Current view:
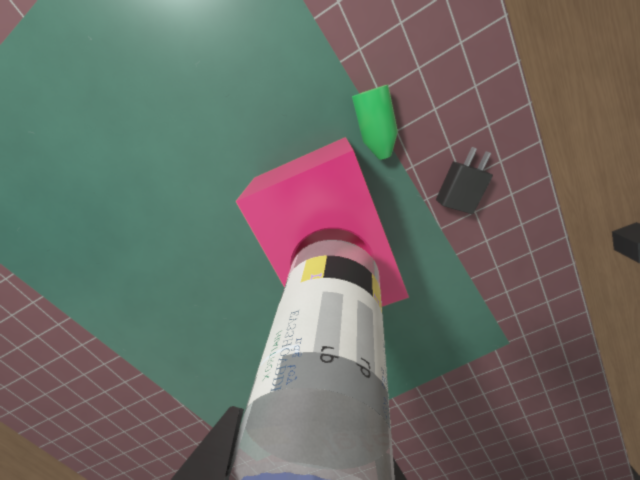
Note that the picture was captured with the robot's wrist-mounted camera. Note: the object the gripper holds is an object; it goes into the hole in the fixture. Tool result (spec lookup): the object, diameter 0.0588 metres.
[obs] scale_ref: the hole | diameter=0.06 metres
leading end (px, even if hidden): [334, 275]
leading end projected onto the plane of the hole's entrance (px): [333, 258]

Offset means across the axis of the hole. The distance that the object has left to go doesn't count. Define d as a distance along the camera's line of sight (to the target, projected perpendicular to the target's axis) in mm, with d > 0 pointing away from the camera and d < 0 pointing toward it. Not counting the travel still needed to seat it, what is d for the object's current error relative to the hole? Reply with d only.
-7.1

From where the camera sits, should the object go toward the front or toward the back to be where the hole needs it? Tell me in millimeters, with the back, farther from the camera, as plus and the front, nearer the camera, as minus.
+7.1 mm
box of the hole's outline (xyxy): [292, 229, 372, 299]

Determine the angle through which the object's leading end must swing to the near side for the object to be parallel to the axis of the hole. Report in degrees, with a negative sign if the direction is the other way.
-6.3

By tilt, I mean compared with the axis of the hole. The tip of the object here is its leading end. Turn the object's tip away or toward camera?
away

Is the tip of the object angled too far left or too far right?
Too far right
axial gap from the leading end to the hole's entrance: 25.1 mm
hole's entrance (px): [332, 266]
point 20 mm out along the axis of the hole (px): [333, 280]
